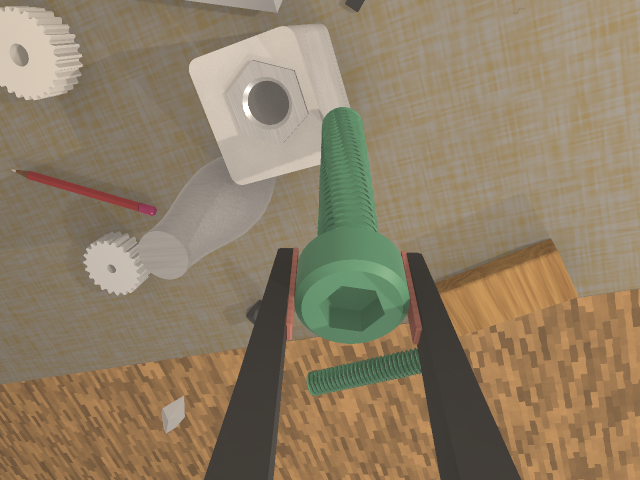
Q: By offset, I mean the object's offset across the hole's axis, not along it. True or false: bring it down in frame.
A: False

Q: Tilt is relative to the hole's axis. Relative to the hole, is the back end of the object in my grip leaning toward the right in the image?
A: Yes

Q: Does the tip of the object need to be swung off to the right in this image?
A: Yes.

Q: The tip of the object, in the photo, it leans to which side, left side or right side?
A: left

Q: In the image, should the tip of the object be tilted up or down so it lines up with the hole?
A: down

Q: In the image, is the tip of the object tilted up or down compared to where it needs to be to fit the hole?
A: up

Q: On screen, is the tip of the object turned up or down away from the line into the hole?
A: up

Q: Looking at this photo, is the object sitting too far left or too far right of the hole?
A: It's sitting too far right.

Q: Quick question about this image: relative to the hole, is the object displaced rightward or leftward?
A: It's displaced rightward.

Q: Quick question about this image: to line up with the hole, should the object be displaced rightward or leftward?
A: It should be displaced leftward.
